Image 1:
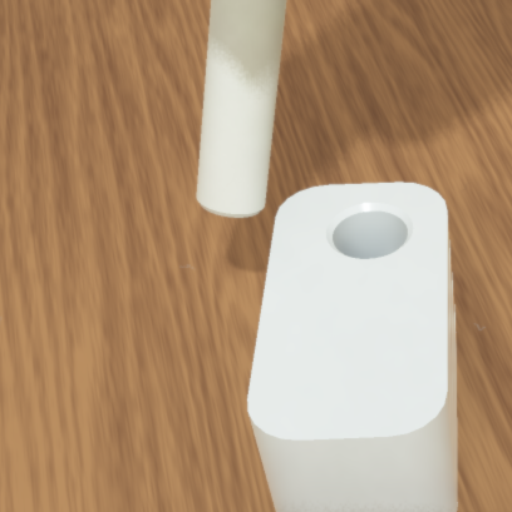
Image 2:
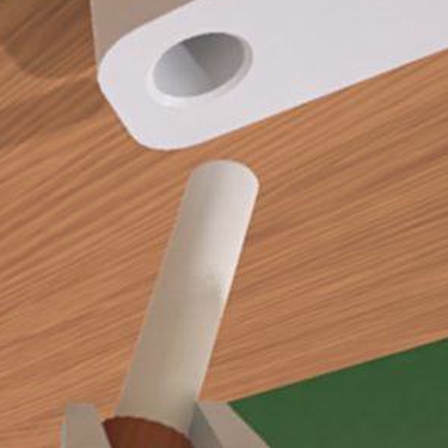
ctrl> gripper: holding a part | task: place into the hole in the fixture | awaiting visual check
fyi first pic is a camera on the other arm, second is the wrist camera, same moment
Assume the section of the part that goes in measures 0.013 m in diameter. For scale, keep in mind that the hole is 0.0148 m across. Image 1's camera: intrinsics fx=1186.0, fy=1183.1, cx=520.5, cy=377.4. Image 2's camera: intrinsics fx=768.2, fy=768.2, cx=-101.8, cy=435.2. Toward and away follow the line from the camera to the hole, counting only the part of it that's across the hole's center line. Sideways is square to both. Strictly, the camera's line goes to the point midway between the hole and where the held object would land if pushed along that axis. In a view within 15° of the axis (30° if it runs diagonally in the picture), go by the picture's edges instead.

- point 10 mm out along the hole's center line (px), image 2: (205,121)
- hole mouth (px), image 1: (369,230)
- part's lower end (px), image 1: (230,205)
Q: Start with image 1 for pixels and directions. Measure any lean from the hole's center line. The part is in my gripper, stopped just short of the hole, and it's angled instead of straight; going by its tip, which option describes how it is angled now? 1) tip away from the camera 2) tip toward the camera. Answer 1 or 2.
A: 2
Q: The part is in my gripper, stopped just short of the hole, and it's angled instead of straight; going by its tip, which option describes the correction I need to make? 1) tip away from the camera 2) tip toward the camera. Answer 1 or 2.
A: 1
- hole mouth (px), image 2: (198,71)
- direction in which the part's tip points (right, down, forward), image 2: [0.36, -0.89, 0.29]
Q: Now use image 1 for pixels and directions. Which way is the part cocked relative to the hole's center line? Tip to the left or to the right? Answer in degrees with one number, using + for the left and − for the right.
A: 16
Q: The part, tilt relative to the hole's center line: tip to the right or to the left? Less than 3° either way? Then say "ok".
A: left
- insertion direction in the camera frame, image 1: [0.02, 0.68, 0.73]
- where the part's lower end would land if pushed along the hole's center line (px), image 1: (235,224)
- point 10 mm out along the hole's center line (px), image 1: (363,189)
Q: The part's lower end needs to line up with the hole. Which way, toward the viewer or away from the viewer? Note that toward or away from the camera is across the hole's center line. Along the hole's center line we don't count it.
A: toward
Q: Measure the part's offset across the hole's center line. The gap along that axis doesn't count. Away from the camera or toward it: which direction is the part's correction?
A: Toward the camera.
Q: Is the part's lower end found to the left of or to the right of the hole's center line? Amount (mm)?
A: left, 25.3 mm
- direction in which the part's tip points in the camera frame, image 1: [-0.20, 0.85, 0.48]
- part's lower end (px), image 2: (223,181)
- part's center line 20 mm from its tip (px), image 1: (239,105)
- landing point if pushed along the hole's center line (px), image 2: (220,160)
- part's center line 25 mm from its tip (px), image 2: (191,286)
